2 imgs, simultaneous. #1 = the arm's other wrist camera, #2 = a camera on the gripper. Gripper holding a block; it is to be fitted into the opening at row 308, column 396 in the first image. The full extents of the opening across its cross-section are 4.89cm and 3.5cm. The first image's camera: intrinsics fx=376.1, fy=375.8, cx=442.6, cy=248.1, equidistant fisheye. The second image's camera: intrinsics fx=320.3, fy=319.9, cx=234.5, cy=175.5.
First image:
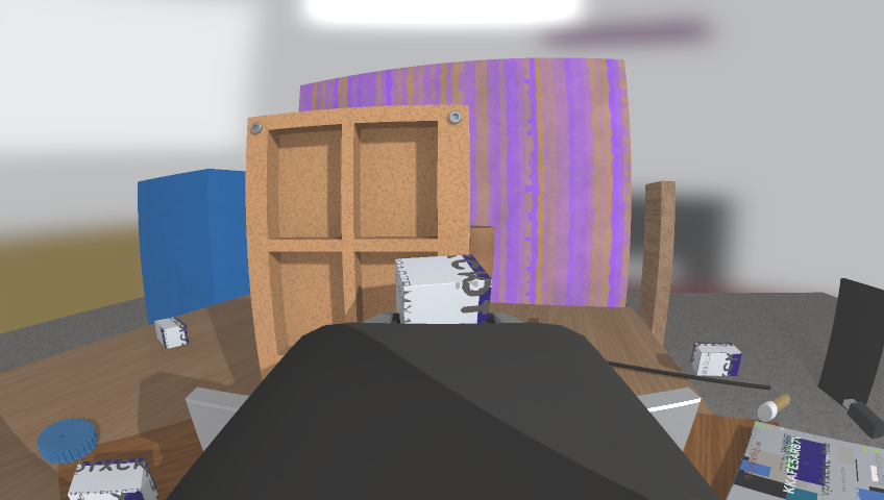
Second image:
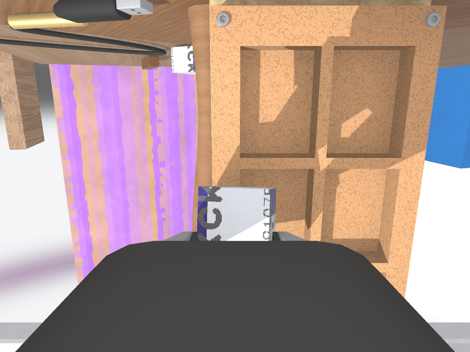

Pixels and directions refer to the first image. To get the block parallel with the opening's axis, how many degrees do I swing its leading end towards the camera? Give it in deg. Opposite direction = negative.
-11
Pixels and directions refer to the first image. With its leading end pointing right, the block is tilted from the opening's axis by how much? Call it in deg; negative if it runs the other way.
-17
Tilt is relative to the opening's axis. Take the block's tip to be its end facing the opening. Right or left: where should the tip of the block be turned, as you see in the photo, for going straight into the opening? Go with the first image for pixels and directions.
right
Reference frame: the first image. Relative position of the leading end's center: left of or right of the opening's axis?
right
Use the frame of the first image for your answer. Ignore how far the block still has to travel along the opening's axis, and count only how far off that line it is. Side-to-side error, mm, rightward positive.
14.2 mm
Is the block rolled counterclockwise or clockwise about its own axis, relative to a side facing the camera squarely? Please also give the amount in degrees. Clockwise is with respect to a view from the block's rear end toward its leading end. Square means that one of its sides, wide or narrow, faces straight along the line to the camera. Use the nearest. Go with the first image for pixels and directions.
clockwise, 21°
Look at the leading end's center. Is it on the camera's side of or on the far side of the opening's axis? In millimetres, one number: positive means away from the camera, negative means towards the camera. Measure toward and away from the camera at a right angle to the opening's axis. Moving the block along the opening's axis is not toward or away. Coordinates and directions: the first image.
-8.0
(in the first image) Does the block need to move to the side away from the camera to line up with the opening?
Yes
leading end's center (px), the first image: (433, 306)
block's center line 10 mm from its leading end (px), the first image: (438, 320)
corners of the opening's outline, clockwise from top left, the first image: (354, 251), (437, 251), (437, 362), (359, 360)
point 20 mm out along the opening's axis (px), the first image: (390, 323)
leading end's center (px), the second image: (243, 233)
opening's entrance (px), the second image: (275, 217)
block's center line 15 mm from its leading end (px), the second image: (236, 239)
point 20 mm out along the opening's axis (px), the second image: (281, 234)
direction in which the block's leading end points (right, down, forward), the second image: [0.23, 0.02, 0.97]
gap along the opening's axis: 10.0 mm
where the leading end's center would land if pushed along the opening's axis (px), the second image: (242, 225)
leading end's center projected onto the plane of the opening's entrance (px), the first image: (433, 300)
